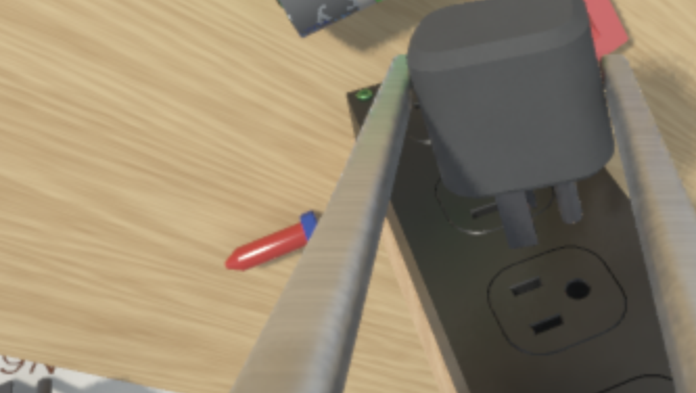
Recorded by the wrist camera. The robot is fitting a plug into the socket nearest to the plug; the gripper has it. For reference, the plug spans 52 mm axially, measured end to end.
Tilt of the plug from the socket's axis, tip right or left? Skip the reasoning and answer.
Right

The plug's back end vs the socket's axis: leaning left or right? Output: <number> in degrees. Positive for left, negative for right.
+8

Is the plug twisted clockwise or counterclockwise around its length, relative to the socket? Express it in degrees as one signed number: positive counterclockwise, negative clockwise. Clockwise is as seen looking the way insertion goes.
-22

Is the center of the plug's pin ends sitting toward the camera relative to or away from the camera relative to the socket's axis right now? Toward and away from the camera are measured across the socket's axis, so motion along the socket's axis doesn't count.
Toward

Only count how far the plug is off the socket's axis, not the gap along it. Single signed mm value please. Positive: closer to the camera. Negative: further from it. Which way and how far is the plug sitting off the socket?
6.3

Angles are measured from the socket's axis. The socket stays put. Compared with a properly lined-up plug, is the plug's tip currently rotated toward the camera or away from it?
The tip is rotated 6° toward the camera.

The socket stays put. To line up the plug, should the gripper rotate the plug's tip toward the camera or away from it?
Rotate the tip 6° away from the camera.
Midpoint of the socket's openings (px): x=556, y=297
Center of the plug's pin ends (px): x=546, y=222
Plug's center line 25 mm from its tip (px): x=522, y=129
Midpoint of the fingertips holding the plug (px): x=509, y=64
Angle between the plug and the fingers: 84 degrees
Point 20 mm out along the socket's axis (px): x=551, y=237
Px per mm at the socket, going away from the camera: 3.3
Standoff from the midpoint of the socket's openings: 31.1 mm
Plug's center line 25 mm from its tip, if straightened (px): x=539, y=134
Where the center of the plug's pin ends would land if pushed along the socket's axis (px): x=554, y=318
